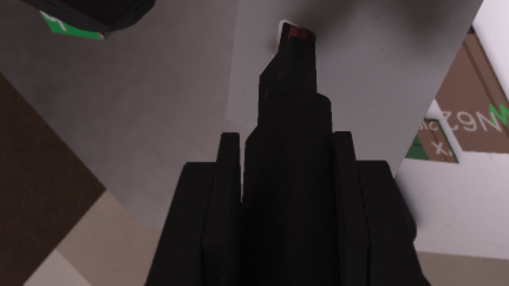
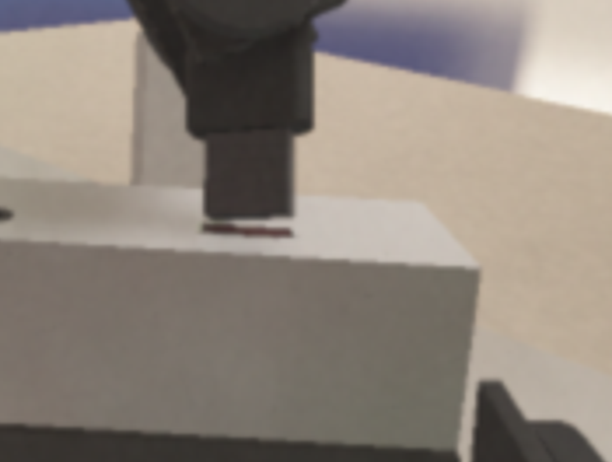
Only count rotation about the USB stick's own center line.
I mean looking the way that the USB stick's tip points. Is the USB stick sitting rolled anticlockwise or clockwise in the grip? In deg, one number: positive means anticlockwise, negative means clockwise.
-27.2
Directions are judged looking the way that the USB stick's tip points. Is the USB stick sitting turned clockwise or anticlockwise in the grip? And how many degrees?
Clockwise, 27.2 deg
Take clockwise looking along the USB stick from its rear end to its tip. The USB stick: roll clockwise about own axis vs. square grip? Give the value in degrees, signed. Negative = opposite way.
27.2
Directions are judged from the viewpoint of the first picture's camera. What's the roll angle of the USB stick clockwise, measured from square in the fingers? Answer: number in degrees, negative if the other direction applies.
27.2
